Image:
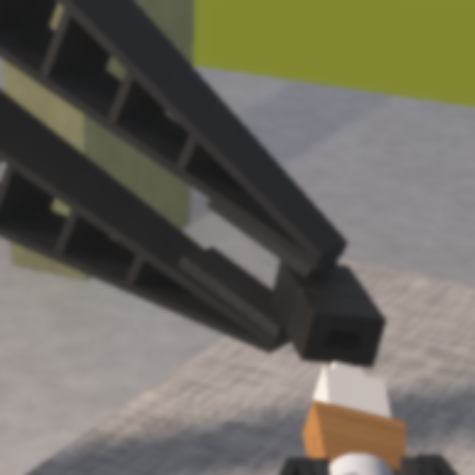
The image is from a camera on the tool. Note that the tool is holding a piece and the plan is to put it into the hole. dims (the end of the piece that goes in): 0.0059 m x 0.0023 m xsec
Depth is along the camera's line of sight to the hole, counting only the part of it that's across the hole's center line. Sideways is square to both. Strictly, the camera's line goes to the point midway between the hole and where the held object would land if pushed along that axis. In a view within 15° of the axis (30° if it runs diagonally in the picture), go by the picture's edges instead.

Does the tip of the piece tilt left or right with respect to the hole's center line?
right
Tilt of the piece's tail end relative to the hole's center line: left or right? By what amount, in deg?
left, 9.5 degrees
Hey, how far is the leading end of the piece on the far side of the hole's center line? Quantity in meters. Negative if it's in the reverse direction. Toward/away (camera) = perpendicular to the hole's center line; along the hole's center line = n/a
-0.0017
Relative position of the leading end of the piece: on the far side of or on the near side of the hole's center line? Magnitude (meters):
near side, 0.0017 m
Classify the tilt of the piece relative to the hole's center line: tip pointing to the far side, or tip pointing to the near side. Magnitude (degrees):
far side, 7.7 degrees
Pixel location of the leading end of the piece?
[346, 371]
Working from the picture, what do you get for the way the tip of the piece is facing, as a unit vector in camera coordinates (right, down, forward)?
[0.02, -0.50, 0.87]
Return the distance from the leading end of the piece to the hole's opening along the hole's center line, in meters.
0.0116 m
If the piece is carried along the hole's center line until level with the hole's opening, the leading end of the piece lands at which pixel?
[326, 339]
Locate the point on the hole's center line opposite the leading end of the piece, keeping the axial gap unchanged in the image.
[363, 372]
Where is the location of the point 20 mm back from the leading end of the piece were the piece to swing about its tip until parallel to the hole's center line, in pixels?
[383, 434]
